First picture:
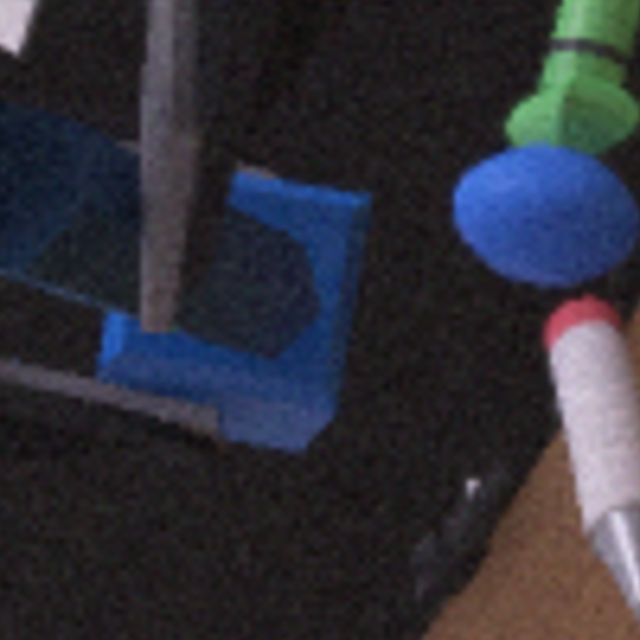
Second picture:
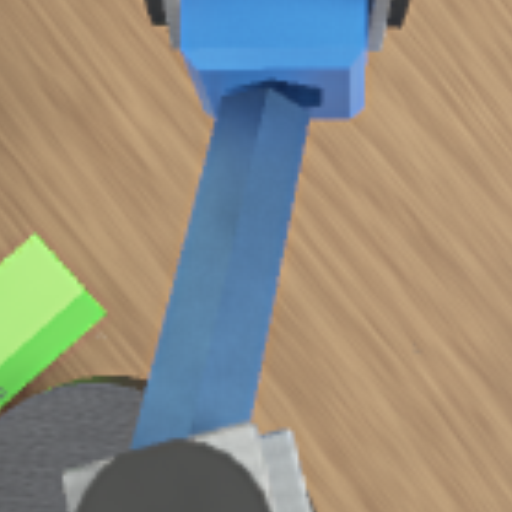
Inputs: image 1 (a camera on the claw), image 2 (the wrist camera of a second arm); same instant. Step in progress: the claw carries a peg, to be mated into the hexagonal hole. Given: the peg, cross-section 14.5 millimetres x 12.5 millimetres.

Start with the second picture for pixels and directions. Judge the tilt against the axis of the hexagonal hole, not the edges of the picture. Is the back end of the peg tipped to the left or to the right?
left

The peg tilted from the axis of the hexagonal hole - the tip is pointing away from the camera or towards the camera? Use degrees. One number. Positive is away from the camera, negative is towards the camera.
+24

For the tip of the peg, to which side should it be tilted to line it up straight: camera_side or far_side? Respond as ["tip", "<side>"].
["tip", "camera_side"]
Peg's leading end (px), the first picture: [258, 296]
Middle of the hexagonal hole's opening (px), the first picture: [242, 284]
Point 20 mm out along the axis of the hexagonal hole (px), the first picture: [263, 237]
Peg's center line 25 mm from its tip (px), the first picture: [173, 259]
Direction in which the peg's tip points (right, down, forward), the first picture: [0.40, -0.02, 0.92]
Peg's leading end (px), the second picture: [263, 121]
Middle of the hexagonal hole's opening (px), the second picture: [274, 97]
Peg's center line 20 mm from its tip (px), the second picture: [237, 236]
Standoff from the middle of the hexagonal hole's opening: 2.9 mm
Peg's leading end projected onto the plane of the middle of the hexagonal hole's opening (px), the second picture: [263, 101]
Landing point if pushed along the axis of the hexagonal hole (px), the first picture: [255, 302]
